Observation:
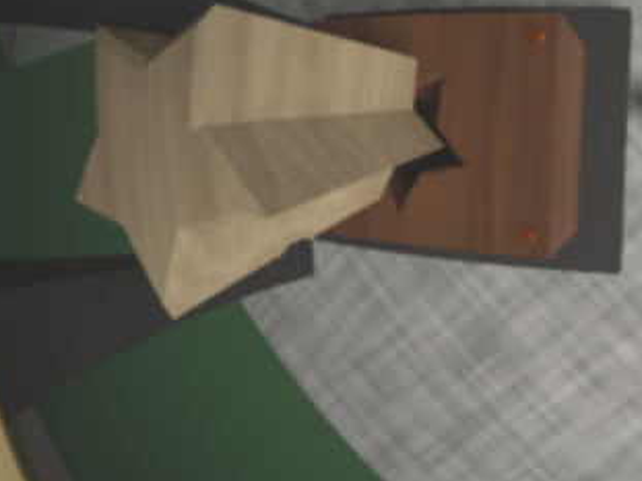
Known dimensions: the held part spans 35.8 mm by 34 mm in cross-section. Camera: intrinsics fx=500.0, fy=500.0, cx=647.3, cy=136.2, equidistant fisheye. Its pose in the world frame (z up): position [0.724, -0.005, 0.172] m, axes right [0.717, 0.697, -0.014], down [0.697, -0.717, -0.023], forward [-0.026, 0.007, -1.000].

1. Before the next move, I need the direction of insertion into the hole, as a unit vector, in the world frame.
[0.00, 0.00, -1.00]

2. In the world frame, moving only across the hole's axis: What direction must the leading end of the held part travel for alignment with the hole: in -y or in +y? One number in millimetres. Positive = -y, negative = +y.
0.1

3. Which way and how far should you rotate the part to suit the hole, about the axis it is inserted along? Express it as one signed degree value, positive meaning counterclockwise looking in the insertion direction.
-2°

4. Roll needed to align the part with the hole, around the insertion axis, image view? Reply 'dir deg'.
cw 2

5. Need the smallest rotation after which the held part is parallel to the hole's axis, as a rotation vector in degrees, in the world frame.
[3, -11, 0]

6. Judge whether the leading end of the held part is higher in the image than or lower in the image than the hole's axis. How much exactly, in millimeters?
higher, 3.1 mm

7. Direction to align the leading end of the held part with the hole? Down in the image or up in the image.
down

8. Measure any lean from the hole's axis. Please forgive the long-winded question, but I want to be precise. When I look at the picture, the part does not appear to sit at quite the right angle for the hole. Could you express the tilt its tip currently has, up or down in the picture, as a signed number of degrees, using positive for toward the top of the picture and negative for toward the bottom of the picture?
+5°

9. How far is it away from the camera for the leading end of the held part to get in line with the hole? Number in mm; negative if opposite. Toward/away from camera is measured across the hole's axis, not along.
-3.5

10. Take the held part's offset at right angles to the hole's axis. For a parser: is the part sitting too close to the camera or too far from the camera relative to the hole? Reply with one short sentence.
It is too far from the camera.

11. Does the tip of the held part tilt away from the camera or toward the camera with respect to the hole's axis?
away

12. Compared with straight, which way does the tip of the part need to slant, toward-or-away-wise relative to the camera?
Toward the camera

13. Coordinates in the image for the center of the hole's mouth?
[398, 136]

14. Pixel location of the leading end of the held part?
[377, 122]

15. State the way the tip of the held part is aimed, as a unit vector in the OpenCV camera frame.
[-0.16, -0.07, 0.98]

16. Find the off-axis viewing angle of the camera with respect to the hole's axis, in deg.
29 degrees

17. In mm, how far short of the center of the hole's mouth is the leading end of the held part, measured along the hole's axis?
5.3 mm

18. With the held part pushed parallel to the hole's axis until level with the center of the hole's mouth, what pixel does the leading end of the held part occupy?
[388, 123]

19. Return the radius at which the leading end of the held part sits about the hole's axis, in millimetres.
4.6 mm
